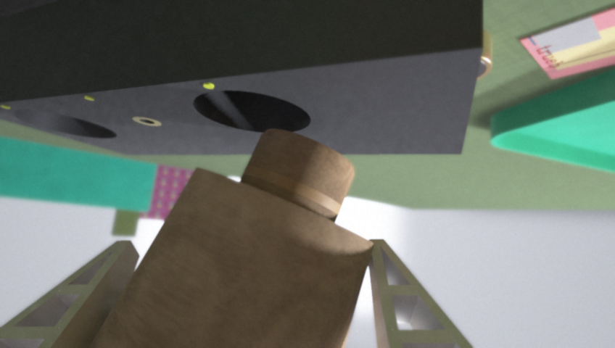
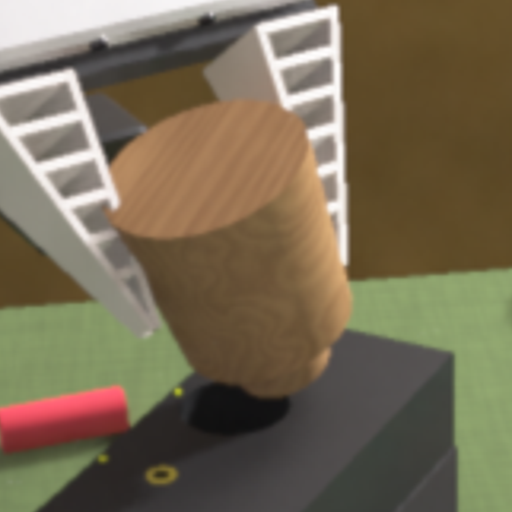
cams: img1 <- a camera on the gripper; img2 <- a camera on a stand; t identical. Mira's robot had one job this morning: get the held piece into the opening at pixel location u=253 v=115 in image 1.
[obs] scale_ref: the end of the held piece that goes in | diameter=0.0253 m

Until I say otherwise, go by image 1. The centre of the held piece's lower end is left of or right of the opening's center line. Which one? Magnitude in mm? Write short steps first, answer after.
Tip at (309,152), opening at (253,115)
Gap along the axis ≈ 7.5 mm
Pushed straight in, it lands at (311,123)
Its miss has a component of 59.0 px right
Scale that way ≈ 3.96 px/mm
Offset = 59.0 / 3.96 = 14.9 mm
So: 14.9 mm right
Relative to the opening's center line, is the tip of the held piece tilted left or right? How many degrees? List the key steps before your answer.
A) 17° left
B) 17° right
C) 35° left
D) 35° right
Tip at (309,152)
30 mm back along its center line: (259,265)
If it were straight, that would be at (297,275)
The difference has a component of 38.2 px left
At about 4.25 px/mm, that's 38.2 / 4.25 = 9.0 mm
Its back end leans asin(9.0 / 30) = 17° that way, so its tip points right
So: B
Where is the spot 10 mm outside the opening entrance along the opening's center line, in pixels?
(248,154)
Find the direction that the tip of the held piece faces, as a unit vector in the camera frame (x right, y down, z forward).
[0.39, -0.90, 0.18]
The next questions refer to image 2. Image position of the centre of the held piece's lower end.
(283,365)
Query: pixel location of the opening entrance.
(234,406)
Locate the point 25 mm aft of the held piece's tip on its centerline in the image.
(254,293)
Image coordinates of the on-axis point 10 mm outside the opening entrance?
(232,373)
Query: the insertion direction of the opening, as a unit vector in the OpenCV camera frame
[0.03, 0.83, 0.56]
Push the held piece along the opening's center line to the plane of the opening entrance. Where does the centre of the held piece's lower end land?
(285,390)
